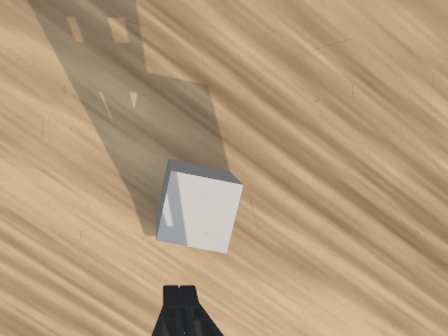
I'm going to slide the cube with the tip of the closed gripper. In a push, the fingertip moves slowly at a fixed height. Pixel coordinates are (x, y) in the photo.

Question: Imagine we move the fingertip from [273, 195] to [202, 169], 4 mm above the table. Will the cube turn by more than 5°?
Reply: Yes.
